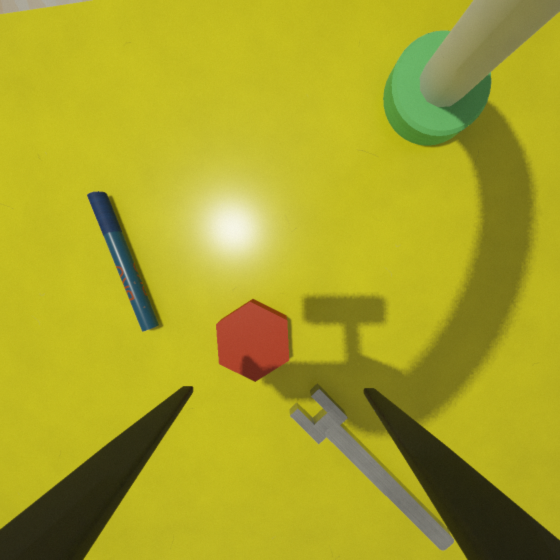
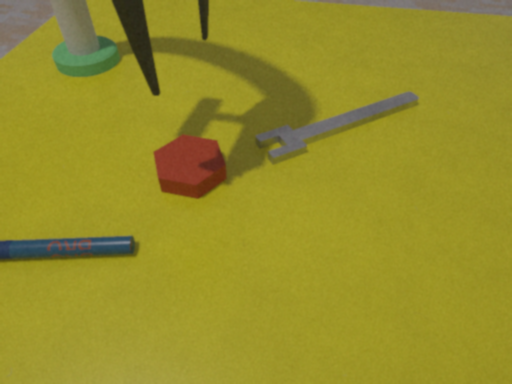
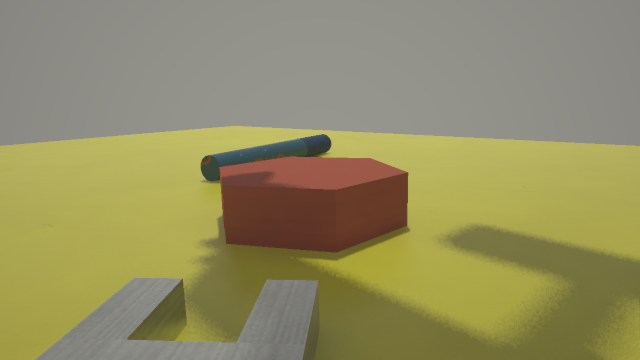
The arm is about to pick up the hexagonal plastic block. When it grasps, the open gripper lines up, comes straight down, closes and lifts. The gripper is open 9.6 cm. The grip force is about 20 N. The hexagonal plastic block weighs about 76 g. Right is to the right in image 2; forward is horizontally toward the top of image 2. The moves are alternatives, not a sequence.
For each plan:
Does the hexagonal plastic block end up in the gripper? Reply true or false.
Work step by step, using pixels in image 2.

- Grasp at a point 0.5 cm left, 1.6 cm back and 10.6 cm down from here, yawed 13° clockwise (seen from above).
Open fingertips: [160, 191] and [214, 138]
Their height above the table: 0.5 cm
Way in: clear.
The fingers overlap it by 1.6 cm from their tips.
They meet a corner or a slope.
That's too steep for friction to hold.
Answer: false

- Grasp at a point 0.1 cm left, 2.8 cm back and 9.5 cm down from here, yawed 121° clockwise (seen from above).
Open fingertips: [165, 140] and [220, 189]
Their height above the table: 1.6 cm
Way in: clear.
The fingers overlap it by 0.5 cm from their tips.
Width at the pads: 6.8 cm
Once gripped, the pads press on it about 5° from head-on.
Weight: about 76 g
Center of mass: [190, 165], 0.2 cm horizontally from the middle of where it's gripped
The pads can hold that.
Answer: true

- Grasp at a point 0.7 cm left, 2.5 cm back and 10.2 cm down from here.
Open fingertips: [166, 198] and [203, 137]
Their height above the table: 0.9 cm
Way in: clear.
The fingers overlap it by 1.2 cm from their tips.
Width at the pads: 6.8 cm
Once gripped, the pads press on it head-on.
Weight: about 76 g
Center of mass: [190, 165], 0.4 cm horizontally from the middle of where it's gripped
The pads can hold that.
Answer: true

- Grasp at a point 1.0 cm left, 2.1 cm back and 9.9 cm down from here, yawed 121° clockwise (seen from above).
Open fingertips: [159, 139] and [211, 186]
Their height above the table: 1.2 cm
Way in: clear.
The fingers overlap it by 0.9 cm from their tips.
Width at the pads: 6.8 cm
Once gripped, the pads press on it head-on.
Weight: about 76 g
Center of mass: [190, 165], 0.3 cm horizontally from the middle of where it's gripped
The pads can hold that.
Answer: true

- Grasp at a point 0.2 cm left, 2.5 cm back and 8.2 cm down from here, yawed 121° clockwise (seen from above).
Open fingertips: [162, 129] and [218, 177]
Their height above the table: 2.9 cm
Way in: clear.
Between the pads: nothing. They close 0.8 cm short of it.
Answer: false

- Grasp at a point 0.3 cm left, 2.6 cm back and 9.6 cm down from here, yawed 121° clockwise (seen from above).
Open fingertips: [164, 139] and [218, 187]
Their height above the table: 1.5 cm
Way in: clear.
The fingers overlap it by 0.6 cm from their tips.
Width at the pads: 6.8 cm
Once gripped, the pads press on it about 5° from head-on.
Weight: about 76 g
Center of mass: [190, 165], 0.1 cm horizontally from the middle of where it's gripped
The pads can hold that.
Answer: true
